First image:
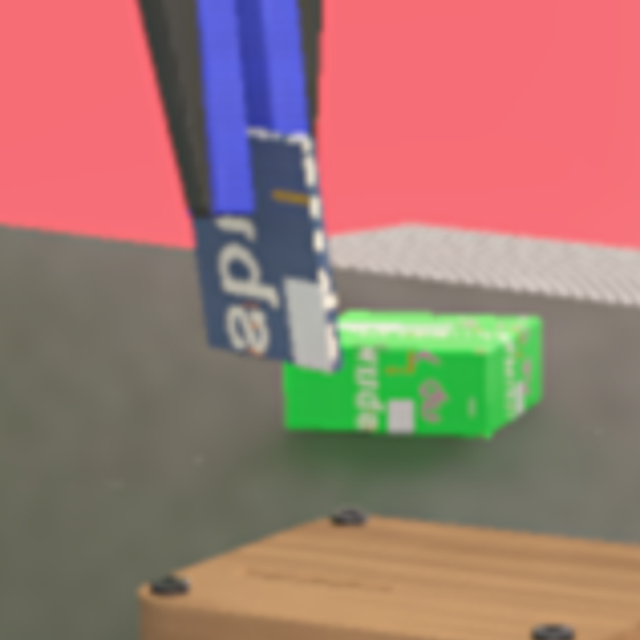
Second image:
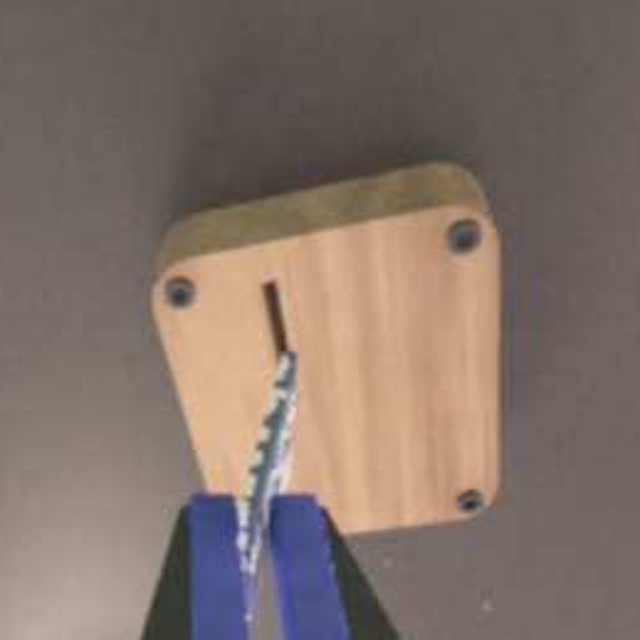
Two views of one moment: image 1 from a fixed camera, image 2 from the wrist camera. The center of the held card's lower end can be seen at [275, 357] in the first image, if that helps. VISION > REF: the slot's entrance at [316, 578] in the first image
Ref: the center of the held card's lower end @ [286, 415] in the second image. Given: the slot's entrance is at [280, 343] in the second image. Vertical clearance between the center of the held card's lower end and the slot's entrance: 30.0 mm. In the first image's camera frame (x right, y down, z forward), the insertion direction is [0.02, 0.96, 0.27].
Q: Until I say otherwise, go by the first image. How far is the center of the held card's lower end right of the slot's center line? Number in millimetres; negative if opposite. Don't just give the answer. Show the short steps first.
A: Leading end at [275, 357], slot at [316, 578]
Gap along the axis ≈ 30.0 mm
Pushed straight in, it lands at [281, 571]
Its miss has a component of 34.2 px left
Scale that way ≈ 7.23 px/mm
Offset = 34.2 / 7.23 = 4.7 mm
Final answer: -4.7
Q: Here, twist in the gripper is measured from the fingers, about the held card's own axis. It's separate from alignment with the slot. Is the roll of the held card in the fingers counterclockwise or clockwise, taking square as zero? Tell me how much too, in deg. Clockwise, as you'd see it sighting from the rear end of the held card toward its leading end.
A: 2° counterclockwise
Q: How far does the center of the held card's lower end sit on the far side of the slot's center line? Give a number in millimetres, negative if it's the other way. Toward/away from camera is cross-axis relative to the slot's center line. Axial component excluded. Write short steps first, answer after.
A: The first image: leading end at [275, 357], slot at [316, 578]
The second image: leading end at [286, 415], slot at [280, 343]
Let g be the gap along the axis, d the offset away from the first image's camera, and s the offset to the right in the first image
s ≈ -4.7 mm
In the first image it looks 30.3 mm out along the axis: 0.97 g + 0.24 d = 30.3
In the second image it looks 0.7 mm across the axis (right is positive): 0.75 d + 0.66 s = 0.7
Solving: g = 30.0 mm, d = 5.1 mm
Final answer: +5.1
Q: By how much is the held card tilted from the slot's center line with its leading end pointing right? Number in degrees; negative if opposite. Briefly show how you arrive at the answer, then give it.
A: Leading end at [275, 357]
20 mm back along its center line: [255, 217]
If it were straight, that would be at [270, 211]
The difference has a component of 14.6 px left
At about 7.45 px/mm, that's 14.6 / 7.45 = 2.0 mm
Its rear end leans asin(2.0 / 20) = 6° that way, so its leading end points right
Final answer: +6
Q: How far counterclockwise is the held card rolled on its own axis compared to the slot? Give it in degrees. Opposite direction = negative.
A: -13
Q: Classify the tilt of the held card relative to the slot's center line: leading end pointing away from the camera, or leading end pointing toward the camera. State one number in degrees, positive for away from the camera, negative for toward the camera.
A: +9
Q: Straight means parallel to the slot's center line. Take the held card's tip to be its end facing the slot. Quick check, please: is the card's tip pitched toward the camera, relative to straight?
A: No
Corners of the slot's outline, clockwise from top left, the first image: [237, 571], [246, 568], [396, 586], [387, 590]
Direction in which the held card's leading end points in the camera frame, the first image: [0.11, 0.90, 0.42]
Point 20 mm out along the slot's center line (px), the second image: [281, 411]
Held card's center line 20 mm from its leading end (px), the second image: [261, 508]
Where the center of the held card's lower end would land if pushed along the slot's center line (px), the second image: [284, 309]
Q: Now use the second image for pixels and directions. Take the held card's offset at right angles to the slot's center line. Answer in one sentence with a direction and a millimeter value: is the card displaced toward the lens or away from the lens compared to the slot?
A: It is displaced 6.9 mm toward the lens.
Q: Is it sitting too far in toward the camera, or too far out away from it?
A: Too far in toward the camera
